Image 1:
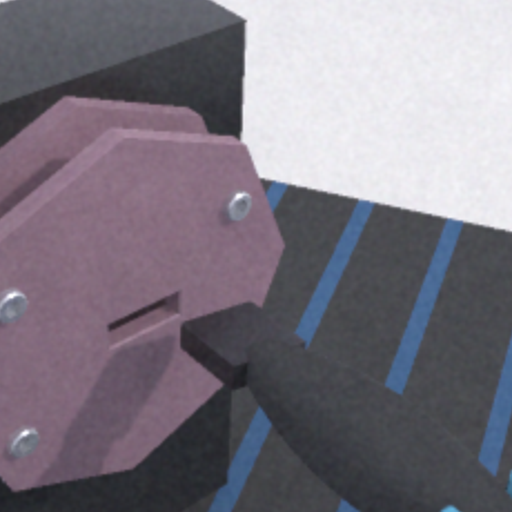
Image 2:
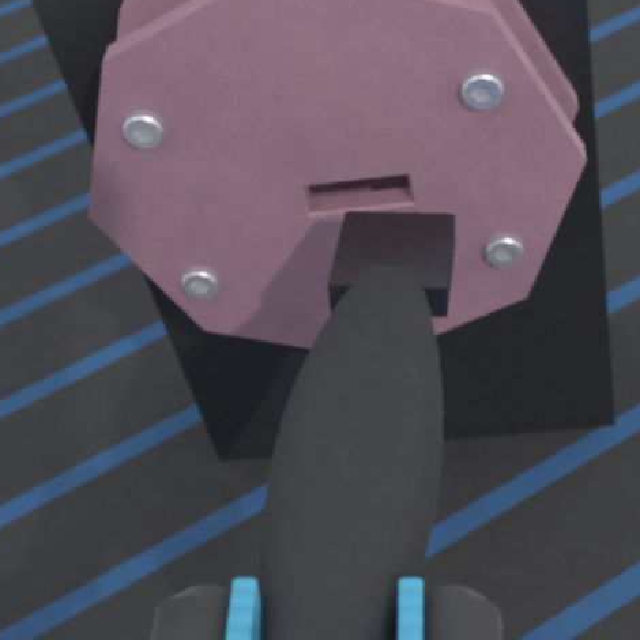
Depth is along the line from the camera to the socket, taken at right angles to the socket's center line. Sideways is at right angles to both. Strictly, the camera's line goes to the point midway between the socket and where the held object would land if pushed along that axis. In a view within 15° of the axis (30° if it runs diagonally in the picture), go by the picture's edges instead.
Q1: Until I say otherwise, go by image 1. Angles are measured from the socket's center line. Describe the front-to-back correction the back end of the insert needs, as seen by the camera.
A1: Leaning away from the camera

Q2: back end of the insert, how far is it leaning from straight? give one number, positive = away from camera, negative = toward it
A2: -7°

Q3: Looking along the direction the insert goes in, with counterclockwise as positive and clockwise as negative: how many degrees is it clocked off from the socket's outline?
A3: -6°

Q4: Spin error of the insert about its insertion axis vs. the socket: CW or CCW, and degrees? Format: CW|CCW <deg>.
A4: CW 6

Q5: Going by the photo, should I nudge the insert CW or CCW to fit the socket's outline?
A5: Nudge it 6° CCW.

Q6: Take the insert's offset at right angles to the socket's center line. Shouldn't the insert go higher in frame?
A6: No

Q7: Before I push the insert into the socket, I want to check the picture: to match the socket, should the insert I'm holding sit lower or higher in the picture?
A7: lower

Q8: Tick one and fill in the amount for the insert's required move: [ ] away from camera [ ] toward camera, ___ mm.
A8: Toward camera, 1.8 mm
